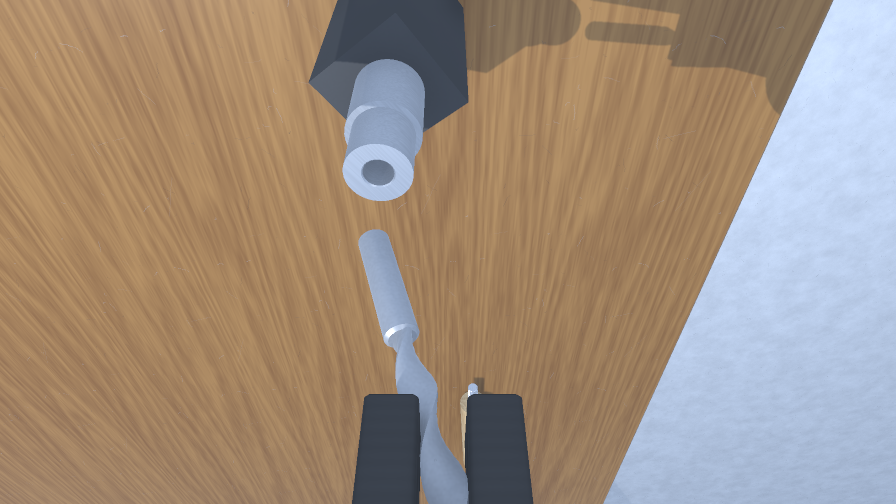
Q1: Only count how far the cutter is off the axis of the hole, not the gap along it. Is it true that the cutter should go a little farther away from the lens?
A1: No
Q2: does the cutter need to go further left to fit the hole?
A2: yes
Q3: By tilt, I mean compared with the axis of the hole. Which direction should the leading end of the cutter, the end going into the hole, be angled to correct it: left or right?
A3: right
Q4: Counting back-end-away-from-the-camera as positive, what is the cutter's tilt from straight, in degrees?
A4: -4.2 degrees
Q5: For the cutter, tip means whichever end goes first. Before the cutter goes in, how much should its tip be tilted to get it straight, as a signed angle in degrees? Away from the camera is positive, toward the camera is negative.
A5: -4.2°
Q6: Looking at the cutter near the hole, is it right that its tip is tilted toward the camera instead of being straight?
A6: No
